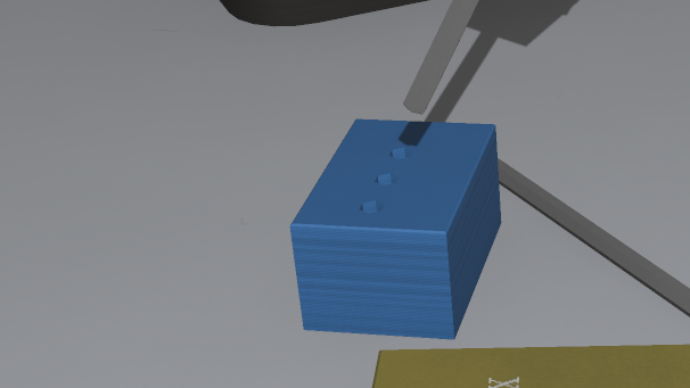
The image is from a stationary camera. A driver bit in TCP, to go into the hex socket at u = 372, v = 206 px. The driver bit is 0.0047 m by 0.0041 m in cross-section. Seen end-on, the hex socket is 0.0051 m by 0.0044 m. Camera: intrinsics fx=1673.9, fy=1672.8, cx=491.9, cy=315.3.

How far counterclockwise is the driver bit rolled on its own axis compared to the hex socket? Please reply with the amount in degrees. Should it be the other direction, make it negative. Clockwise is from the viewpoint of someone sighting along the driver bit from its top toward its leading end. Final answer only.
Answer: -1
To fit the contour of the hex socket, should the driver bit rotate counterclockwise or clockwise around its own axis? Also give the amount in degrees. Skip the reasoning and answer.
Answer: 1 degree counterclockwise
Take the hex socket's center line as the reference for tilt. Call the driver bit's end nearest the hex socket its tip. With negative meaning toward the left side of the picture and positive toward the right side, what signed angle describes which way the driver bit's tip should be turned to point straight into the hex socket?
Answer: +27°
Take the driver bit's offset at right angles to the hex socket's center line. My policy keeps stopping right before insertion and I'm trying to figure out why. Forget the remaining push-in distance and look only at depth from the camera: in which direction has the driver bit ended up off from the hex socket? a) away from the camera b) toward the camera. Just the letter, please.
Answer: b
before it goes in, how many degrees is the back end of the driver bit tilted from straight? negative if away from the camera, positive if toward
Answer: +7°
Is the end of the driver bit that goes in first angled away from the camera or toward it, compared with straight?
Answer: away
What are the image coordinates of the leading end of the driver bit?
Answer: [413, 107]
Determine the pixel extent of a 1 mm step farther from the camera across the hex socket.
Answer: 2.5
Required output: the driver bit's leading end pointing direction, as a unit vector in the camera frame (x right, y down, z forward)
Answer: [-0.42, 0.74, 0.53]
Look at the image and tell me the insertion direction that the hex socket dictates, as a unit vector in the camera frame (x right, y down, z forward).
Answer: [0.05, 0.85, 0.53]
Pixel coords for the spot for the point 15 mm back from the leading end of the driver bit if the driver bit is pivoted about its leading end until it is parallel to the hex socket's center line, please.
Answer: [407, 29]
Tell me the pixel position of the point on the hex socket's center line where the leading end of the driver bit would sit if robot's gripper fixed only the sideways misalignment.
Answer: [361, 107]
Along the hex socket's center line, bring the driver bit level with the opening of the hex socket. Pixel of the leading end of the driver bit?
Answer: [422, 207]
